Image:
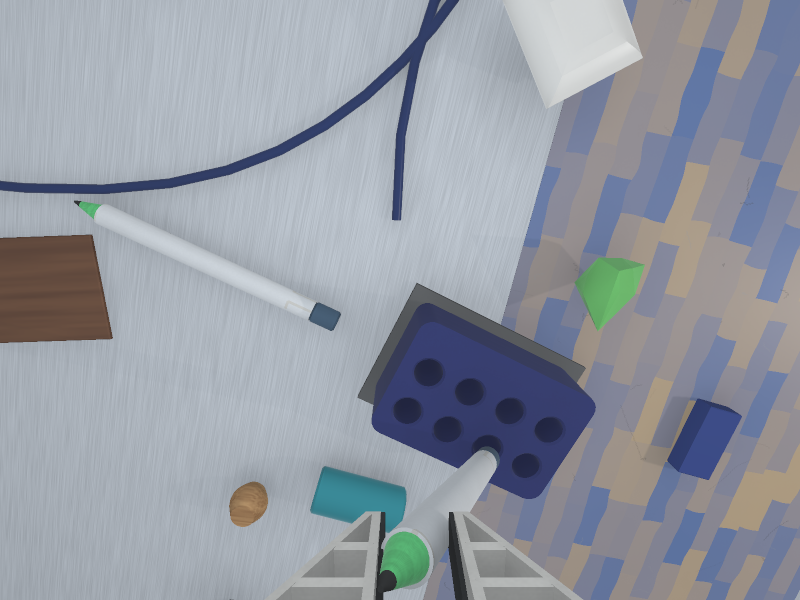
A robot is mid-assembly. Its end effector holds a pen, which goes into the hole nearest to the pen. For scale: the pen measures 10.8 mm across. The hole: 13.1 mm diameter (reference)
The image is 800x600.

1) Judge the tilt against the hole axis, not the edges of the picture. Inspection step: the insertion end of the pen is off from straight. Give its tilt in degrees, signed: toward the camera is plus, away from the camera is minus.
-29°
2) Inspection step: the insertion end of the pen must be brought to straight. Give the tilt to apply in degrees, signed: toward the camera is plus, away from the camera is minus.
29°
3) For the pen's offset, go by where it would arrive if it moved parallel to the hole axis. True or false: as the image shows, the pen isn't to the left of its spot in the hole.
False
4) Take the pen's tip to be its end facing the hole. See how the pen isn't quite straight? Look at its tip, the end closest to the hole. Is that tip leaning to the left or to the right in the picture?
Right
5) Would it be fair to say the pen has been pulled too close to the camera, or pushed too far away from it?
pushed
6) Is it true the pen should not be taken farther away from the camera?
Yes
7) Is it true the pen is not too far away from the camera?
No
